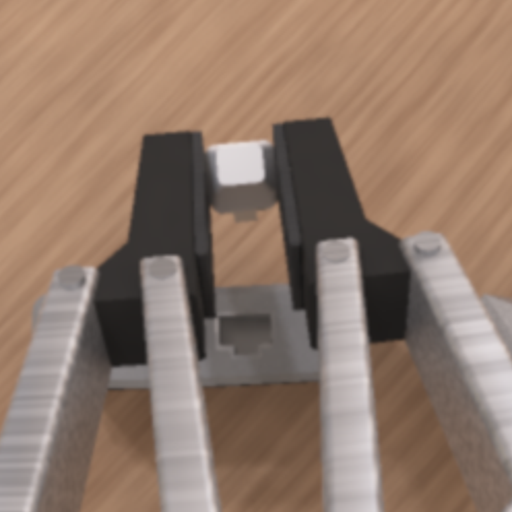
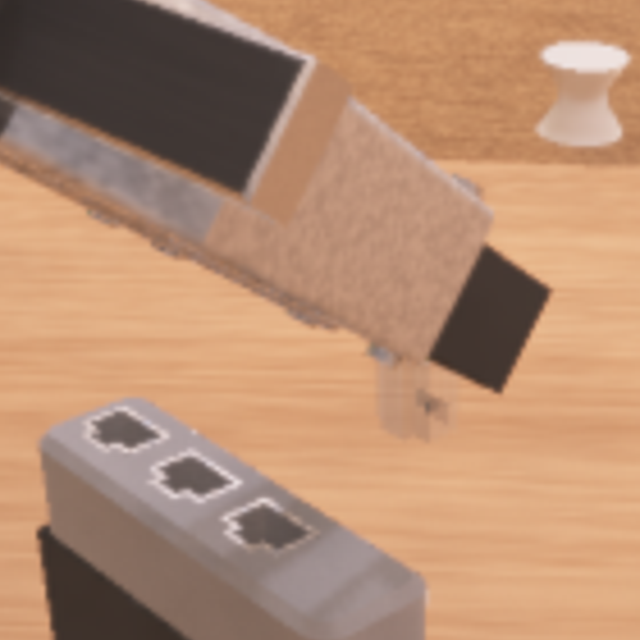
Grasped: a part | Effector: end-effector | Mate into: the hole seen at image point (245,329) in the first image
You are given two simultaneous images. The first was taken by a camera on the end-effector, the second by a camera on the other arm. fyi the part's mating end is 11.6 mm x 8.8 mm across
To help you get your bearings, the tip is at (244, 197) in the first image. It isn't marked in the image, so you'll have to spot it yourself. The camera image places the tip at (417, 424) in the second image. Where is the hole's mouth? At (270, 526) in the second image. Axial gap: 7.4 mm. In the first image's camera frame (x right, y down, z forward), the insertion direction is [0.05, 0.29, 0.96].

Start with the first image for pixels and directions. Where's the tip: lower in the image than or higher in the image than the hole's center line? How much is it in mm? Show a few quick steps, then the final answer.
Tip at (244, 197), hole at (245, 329)
Gap along the axis ≈ 7.4 mm
Pushed straight in, it lands at (244, 204)
Its miss has a component of 126.1 px toward the top of the picture
Scale that way ≈ 4.32 px/mm
Offset = 126.1 / 4.32 = 29.2 mm
So: higher, 29.2 mm
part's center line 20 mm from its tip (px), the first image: (241, 178)
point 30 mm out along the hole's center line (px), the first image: (241, 322)
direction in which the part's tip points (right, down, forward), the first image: [0.05, 0.29, 0.95]
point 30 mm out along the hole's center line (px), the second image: (261, 350)
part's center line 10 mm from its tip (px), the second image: (418, 368)
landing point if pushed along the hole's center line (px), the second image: (416, 463)

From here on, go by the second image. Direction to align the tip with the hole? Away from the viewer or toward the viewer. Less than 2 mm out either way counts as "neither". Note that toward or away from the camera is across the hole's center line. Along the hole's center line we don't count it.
toward
